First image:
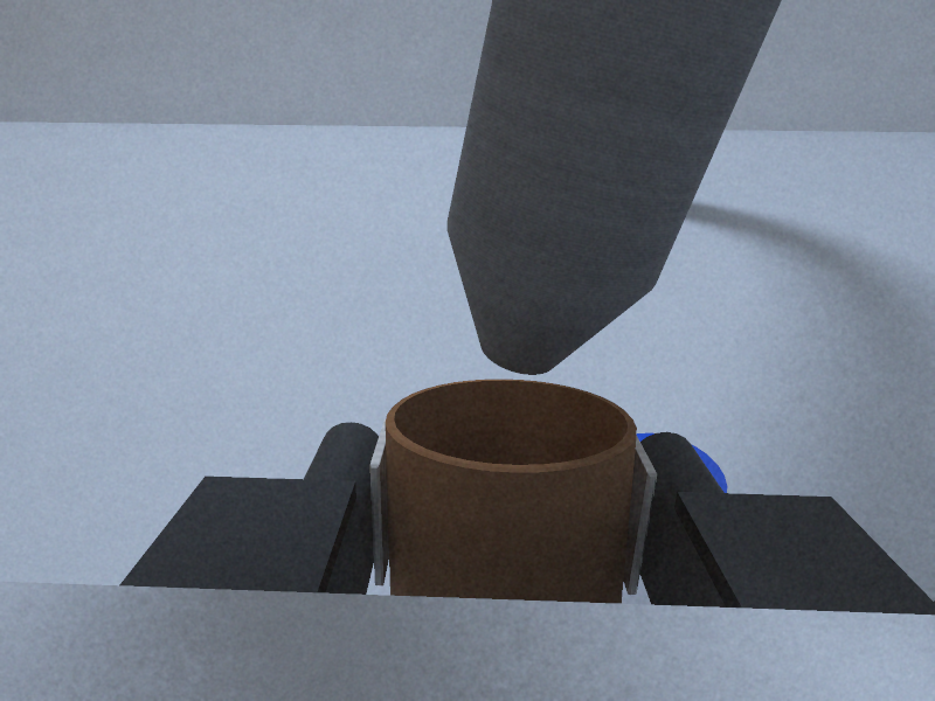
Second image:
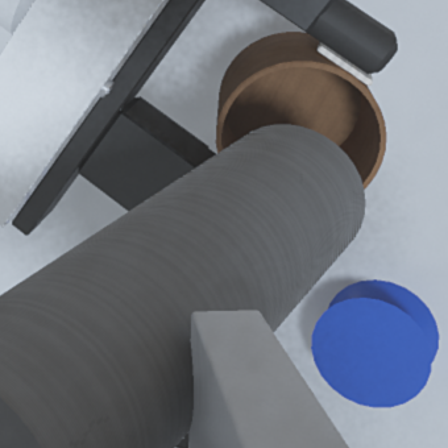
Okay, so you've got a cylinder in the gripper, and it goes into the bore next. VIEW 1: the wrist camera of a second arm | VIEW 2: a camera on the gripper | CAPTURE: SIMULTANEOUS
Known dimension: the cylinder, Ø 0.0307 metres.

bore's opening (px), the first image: (509, 414)
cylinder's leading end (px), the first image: (518, 351)
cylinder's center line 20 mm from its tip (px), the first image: (554, 235)
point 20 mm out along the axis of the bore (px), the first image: (512, 286)
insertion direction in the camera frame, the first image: [-0.01, 0.97, 0.25]
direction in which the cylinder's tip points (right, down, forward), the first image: [-0.21, 0.82, 0.54]
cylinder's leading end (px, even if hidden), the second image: (317, 170)
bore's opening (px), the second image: (299, 140)
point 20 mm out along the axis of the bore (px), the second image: (305, 167)
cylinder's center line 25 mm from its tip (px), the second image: (278, 204)
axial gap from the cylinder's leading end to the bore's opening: 8.7 mm
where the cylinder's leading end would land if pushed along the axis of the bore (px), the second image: (314, 158)
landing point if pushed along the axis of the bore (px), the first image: (516, 403)
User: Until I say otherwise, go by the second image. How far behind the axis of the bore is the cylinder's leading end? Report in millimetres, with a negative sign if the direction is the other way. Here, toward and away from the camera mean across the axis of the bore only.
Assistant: 5.1
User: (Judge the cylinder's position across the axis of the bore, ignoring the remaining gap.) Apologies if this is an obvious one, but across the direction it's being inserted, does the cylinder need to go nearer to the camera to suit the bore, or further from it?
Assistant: nearer
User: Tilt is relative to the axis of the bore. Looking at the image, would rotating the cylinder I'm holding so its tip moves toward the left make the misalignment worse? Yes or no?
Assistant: No
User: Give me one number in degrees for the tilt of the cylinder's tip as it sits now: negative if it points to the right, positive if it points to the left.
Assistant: -21°
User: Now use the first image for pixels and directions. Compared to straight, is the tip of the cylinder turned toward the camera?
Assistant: No
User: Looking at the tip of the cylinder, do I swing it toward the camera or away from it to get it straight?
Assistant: Toward
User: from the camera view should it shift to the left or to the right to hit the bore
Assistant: to the left
